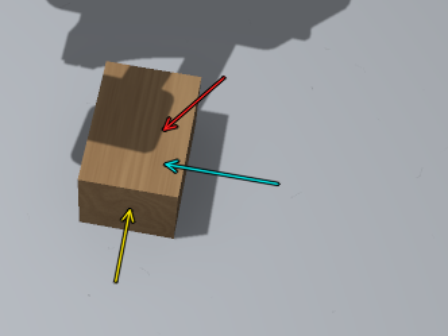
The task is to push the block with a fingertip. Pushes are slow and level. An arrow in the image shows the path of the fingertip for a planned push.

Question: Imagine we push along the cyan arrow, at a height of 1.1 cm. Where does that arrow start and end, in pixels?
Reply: From (277, 183) to (166, 164)

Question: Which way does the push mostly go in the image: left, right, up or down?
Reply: left

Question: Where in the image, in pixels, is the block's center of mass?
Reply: (139, 149)

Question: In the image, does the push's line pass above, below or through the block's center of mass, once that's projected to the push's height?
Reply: Through it

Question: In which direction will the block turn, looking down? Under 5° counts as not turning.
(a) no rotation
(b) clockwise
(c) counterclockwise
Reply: a
